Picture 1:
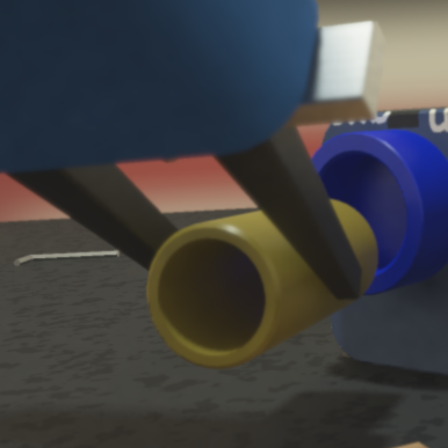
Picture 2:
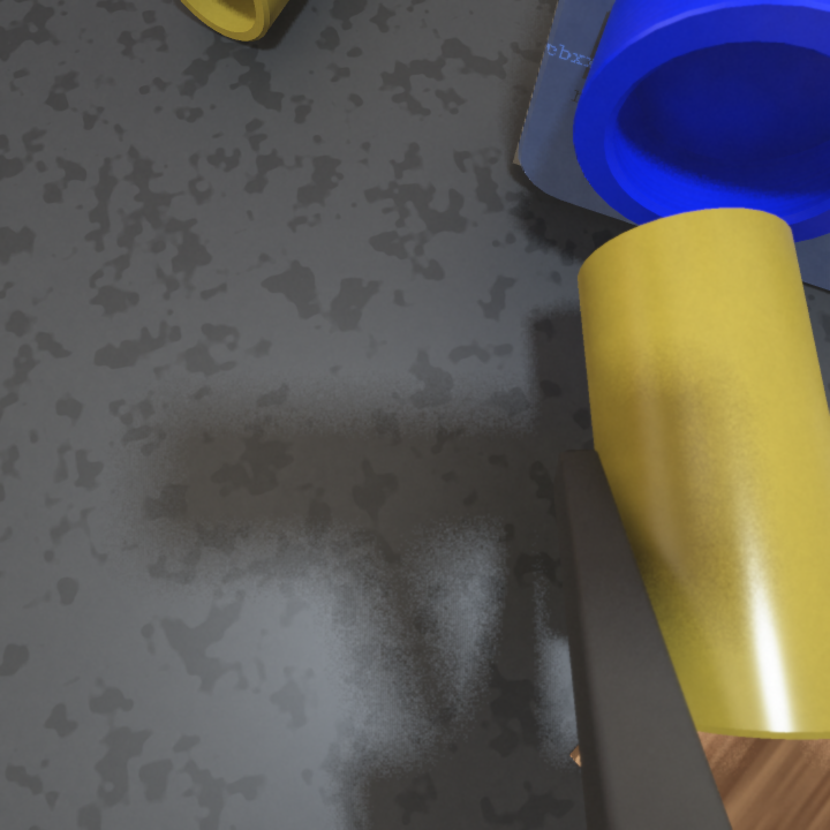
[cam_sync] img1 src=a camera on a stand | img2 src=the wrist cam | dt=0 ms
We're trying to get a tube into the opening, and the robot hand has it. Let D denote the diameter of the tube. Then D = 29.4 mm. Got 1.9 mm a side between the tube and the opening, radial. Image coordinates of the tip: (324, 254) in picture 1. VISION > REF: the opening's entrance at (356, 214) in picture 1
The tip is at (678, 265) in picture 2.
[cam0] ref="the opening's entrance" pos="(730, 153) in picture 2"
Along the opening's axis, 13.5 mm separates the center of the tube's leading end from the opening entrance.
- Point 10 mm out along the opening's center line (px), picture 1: (331, 218)
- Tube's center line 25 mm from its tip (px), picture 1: (285, 268)
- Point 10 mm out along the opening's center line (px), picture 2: (714, 212)
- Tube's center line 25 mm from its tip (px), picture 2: (702, 427)
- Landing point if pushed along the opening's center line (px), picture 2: (700, 191)
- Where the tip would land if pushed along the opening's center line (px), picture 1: (358, 247)

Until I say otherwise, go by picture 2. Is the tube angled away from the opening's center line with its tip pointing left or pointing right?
Left

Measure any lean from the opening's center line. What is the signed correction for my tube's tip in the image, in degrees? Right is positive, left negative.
21°

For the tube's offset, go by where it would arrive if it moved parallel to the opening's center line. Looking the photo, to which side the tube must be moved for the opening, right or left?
Right

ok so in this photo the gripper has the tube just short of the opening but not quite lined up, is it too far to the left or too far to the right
too far to the left

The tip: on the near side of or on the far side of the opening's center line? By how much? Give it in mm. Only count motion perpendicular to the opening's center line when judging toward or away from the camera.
8.7 mm to the far side

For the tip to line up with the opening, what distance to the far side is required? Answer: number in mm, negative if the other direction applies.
-8.7
